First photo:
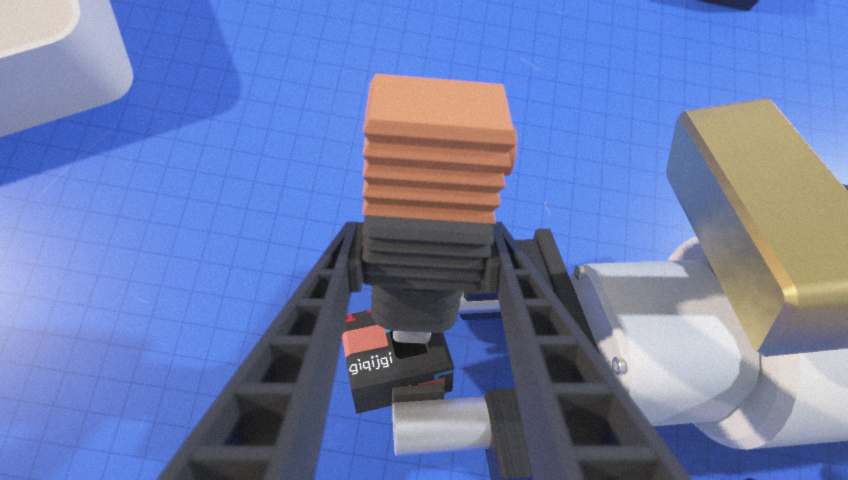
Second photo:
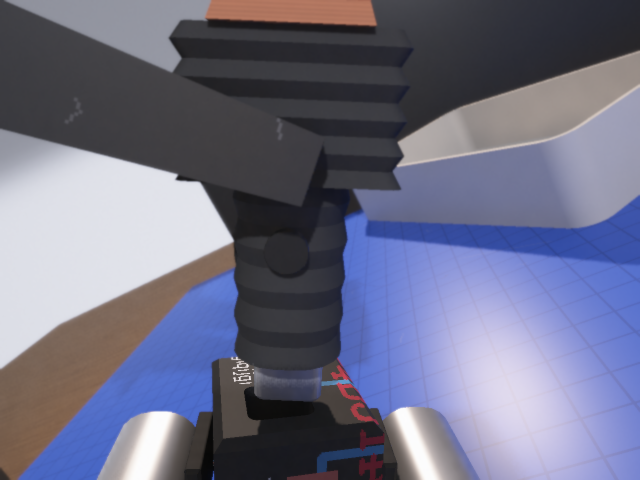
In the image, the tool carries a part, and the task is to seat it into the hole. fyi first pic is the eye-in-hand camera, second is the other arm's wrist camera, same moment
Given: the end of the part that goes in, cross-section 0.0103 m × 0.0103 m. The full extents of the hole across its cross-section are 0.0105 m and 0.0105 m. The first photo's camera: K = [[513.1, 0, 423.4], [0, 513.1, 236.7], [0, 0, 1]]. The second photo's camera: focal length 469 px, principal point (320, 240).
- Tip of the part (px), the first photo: (411, 328)
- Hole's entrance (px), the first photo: (410, 340)
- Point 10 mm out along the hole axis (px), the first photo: (409, 320)
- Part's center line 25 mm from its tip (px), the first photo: (419, 270)
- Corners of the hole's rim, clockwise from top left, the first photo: (388, 329), (423, 321), (432, 352), (396, 360)
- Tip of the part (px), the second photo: (289, 382)
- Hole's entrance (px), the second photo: (278, 400)
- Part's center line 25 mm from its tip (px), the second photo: (293, 232)
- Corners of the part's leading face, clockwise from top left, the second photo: (262, 364), (320, 367), (319, 401), (254, 399)
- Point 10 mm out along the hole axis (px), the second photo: (278, 342)
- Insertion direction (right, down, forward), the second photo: [-0.02, 0.98, 0.19]
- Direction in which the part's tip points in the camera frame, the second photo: [-0.04, 0.96, 0.28]
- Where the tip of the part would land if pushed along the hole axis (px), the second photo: (289, 401)
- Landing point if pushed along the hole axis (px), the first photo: (412, 335)
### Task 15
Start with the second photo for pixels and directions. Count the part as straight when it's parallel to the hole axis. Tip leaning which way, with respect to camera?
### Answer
Away from the camera.
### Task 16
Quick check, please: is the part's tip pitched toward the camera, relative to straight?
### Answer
No
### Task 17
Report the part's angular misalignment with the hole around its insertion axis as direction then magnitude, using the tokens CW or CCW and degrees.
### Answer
CW 14
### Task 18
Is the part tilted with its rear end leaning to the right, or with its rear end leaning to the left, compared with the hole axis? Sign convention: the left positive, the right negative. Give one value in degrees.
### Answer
-1
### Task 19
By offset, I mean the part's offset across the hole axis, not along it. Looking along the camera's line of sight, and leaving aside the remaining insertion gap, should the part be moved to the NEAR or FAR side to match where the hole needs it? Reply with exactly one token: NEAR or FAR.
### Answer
FAR
